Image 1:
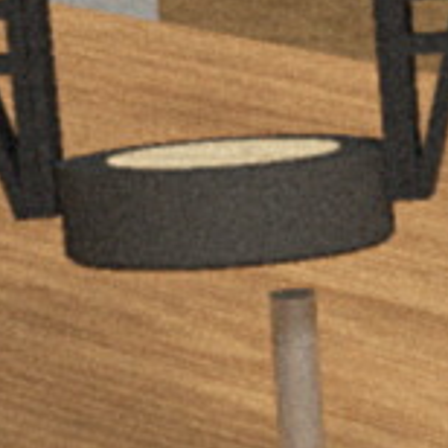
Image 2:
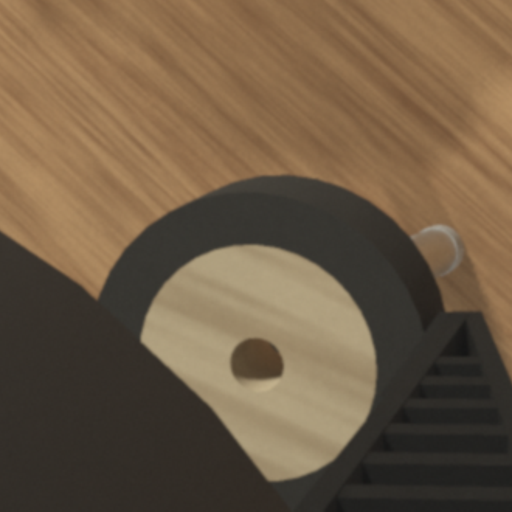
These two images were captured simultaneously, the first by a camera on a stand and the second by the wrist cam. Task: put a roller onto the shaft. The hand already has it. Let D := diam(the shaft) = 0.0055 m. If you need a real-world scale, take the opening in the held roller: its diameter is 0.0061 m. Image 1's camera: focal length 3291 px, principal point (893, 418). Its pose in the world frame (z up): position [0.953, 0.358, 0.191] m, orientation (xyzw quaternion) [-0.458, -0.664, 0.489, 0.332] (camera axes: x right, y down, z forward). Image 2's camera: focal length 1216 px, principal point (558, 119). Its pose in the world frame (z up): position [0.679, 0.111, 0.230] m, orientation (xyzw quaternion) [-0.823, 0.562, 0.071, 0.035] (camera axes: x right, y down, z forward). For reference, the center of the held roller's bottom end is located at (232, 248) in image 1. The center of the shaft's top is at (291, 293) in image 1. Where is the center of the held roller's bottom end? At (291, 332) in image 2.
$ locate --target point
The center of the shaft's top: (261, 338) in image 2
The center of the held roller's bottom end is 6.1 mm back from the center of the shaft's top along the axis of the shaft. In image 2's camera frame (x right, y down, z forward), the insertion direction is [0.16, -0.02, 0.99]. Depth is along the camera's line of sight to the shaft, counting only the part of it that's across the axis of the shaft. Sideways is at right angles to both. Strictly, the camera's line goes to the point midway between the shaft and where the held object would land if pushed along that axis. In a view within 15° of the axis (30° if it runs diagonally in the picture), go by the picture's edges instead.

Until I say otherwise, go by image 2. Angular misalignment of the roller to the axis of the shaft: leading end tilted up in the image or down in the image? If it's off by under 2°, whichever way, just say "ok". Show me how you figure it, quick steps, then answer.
Leading end at (291, 332)
10 mm back along its center line: (260, 361)
If it were straight, that would be at (257, 350)
The difference has a component of 10.9 px down in the image
At about 9.13 px/mm, that's 10.9 / 9.13 = 1.2 mm
Its tail end leans asin(1.2 / 10) = 7° that way, so its leading end points up in the image
So: Up
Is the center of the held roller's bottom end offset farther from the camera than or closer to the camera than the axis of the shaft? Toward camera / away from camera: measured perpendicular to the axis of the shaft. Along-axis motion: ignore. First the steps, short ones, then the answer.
Image 2: leading end at (291, 332), shaft at (261, 338)
Image 1: leading end at (232, 248), shaft at (291, 293)
Let g be the gap along the axis, d the offset away from image 2's camera, and s the offset downward in image 2
s ≈ 1.0 mm
In image 2 it looks -3.3 mm out along the axis: 0.43 g + 0.9 d - 0.01 s = -3.3
In image 1 it looks 5.7 mm out along the axis: 0.97 g + 0.07 d + 0.25 s = 5.7
Solving: g = 6.1 mm, d = -6.6 mm
So: Closer
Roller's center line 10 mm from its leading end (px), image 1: (224, 163)
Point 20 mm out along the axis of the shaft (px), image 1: (281, 127)
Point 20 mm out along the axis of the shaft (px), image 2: (187, 375)
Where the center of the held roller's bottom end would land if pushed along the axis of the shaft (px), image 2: (309, 323)
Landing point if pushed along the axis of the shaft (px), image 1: (235, 298)
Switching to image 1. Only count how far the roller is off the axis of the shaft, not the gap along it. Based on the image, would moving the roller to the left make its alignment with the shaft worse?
Yes
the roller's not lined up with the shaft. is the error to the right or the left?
to the left
